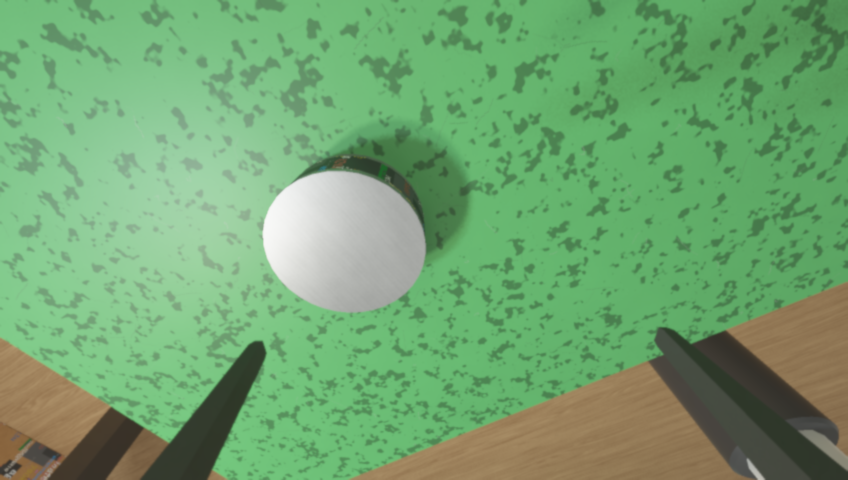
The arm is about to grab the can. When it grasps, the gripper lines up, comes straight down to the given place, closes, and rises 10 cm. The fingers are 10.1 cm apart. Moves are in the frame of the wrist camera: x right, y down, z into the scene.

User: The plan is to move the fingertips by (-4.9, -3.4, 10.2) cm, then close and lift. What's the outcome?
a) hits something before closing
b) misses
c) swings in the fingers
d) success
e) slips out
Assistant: d

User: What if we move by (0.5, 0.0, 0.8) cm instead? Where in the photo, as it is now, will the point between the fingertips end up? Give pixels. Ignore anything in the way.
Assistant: (477, 332)

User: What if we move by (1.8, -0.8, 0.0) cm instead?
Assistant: (531, 309)

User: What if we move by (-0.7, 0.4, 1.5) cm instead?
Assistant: (434, 339)
